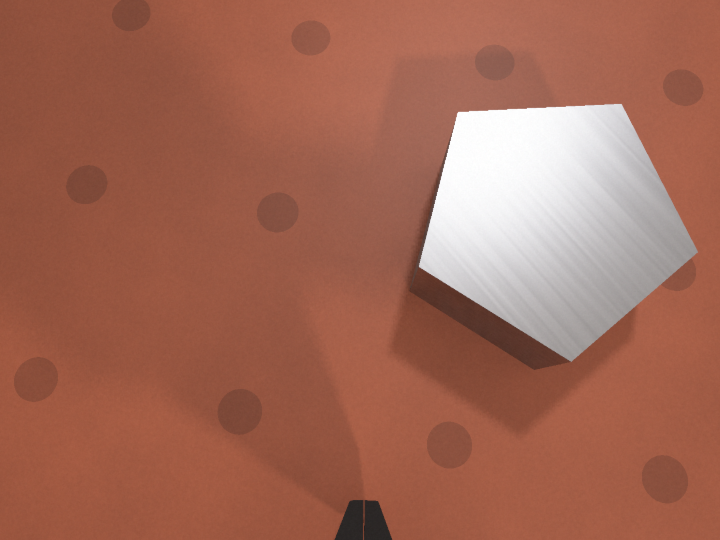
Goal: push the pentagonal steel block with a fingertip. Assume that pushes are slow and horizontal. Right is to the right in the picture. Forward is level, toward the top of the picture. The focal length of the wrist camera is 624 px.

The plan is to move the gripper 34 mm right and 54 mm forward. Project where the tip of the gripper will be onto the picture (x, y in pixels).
[524, 247]

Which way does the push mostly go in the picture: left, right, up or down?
up

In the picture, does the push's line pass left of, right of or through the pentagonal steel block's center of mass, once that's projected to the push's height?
Through it

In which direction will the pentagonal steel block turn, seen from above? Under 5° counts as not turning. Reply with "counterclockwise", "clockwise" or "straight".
straight
